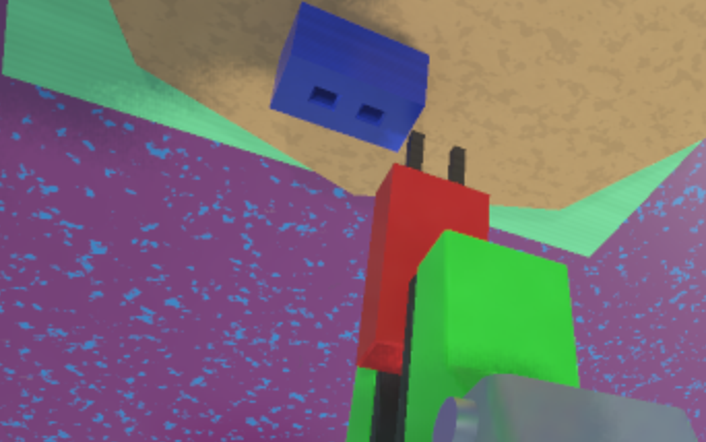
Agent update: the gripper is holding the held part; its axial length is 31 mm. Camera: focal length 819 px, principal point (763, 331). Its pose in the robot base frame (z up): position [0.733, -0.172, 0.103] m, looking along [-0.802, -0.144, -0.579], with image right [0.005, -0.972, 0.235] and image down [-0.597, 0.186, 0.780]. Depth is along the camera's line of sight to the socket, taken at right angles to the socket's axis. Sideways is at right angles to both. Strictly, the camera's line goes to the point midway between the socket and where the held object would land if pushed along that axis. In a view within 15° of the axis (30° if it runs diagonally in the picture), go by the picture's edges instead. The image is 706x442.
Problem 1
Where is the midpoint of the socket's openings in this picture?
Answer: (348, 107)
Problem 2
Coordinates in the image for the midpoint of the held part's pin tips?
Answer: (437, 143)
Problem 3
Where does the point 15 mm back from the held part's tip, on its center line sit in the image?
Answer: (430, 241)
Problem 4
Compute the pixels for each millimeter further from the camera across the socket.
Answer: 6.1
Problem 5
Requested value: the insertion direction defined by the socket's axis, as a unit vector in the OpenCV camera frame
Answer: [-0.14, -0.86, 0.49]
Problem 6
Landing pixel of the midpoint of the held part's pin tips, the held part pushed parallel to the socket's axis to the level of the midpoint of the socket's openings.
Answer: (437, 137)
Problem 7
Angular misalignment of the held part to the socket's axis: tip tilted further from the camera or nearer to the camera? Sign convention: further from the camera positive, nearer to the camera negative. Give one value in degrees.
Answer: 0
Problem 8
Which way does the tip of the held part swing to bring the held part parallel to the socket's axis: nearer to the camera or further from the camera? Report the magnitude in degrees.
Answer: 0°
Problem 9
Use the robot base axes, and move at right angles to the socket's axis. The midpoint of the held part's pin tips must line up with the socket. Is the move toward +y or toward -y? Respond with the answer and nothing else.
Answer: +y
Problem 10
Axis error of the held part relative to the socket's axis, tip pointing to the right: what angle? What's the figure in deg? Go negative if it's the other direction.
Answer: 0
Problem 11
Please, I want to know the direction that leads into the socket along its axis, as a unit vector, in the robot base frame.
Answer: [0.12, -0.09, -0.99]
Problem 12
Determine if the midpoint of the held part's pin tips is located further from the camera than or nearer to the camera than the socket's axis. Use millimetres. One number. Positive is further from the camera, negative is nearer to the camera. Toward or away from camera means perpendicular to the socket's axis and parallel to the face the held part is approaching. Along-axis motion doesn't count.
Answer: 2.2
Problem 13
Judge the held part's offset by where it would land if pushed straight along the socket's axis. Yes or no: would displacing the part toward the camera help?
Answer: Yes
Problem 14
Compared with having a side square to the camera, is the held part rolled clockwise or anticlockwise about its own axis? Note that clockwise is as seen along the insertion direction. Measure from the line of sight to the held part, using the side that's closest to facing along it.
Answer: Clockwise
